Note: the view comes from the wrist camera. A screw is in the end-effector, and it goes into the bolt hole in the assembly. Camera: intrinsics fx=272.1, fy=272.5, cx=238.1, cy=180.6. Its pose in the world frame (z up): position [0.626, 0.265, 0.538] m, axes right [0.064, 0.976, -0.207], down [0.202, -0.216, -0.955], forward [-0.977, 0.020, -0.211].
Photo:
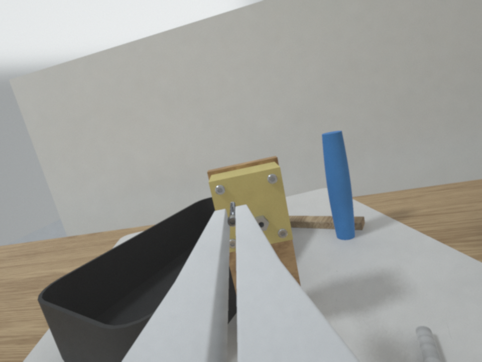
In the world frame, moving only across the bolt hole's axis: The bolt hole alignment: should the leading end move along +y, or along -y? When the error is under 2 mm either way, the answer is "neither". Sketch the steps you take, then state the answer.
Move right ≈ 13.9 mm, along [0.05, 1.00, -0.06]
Move farther from the camera ≈ 15.6 mm, along [0.00, -0.06, -1.00]
y: 13.9 × 1.0 + 15.6 × -0.06 = 13.0 mm
Answer: +y
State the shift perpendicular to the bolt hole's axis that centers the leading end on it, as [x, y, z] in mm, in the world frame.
[0.6, 12.9, -16.3]
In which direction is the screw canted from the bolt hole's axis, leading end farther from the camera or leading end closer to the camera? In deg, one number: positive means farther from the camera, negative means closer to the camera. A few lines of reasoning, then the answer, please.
If it were straight, the screw would be seen about 17° from end-on
It's seen about 17° from end-on
Its tail end leans 17 - 17 = 0°
Answer: 0
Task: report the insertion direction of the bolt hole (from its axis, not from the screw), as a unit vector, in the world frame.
[-1.00, 0.05, 0.00]
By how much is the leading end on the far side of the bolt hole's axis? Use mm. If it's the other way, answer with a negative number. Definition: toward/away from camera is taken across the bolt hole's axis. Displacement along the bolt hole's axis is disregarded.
-15.6
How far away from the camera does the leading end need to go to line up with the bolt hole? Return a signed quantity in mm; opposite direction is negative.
15.6
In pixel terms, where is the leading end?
(232, 204)
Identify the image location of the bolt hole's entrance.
(261, 224)
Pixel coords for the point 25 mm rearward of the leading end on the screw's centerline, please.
(232, 220)
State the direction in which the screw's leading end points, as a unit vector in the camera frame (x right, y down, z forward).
[-0.02, -0.21, 0.98]
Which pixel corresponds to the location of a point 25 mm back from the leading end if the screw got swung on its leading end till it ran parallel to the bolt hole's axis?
(232, 220)
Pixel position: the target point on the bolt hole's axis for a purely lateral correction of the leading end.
(261, 227)
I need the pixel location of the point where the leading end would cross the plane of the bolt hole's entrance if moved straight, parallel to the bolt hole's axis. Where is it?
(232, 202)
